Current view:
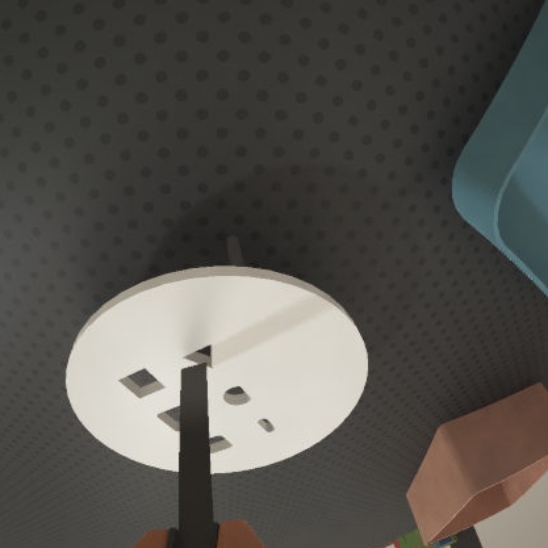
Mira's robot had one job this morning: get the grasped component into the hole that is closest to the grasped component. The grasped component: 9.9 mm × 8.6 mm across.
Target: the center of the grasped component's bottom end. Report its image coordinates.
(196, 370)
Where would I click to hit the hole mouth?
(201, 357)
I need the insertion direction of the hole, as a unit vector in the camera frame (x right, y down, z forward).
[-0.11, -0.57, 0.81]
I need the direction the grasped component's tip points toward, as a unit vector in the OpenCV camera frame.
[-0.08, -0.59, 0.81]
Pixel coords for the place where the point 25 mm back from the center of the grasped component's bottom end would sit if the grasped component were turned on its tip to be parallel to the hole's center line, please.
(199, 427)
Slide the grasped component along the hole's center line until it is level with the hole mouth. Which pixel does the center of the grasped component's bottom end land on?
(196, 362)
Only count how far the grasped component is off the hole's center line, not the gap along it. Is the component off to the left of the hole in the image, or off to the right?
It's off to the left.
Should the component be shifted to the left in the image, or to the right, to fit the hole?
It should be shifted to the right.
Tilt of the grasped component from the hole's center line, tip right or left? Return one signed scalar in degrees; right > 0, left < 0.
+1
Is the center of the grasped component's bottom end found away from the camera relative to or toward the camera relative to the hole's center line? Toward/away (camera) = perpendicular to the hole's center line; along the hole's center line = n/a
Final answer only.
Away
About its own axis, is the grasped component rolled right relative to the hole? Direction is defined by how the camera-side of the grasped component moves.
Yes
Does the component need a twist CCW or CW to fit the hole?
It needs a 10° twist CCW.
